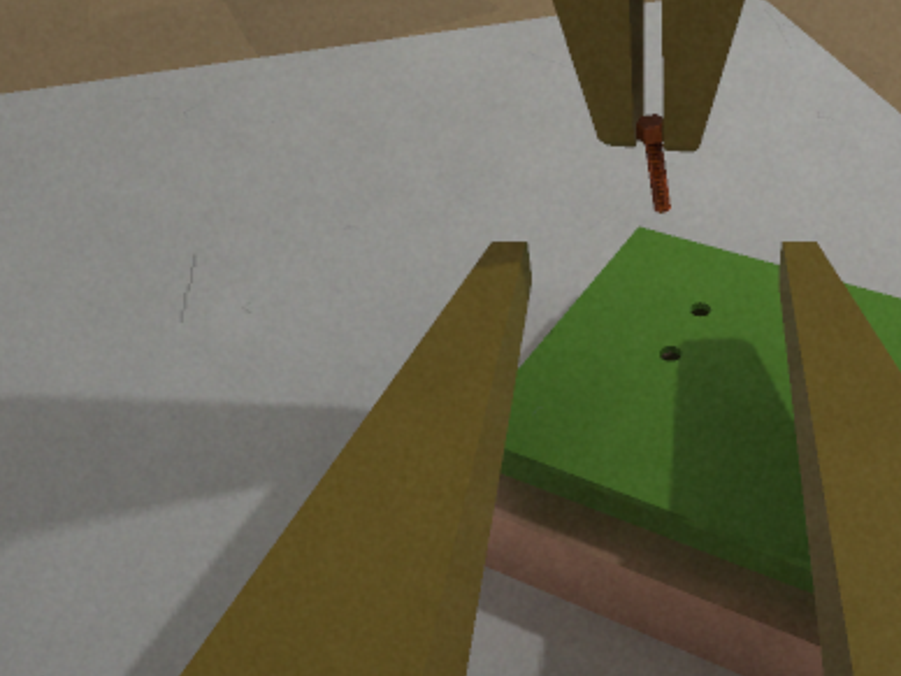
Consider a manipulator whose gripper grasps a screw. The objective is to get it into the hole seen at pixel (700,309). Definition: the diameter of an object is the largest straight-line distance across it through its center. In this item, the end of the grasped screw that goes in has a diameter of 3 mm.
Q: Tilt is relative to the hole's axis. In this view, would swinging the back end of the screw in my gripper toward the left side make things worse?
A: Yes

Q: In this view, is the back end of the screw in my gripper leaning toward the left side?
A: Yes

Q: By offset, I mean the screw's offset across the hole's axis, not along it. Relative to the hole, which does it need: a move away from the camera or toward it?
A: away

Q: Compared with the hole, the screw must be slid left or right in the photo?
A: Right

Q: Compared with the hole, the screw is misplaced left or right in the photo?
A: Left
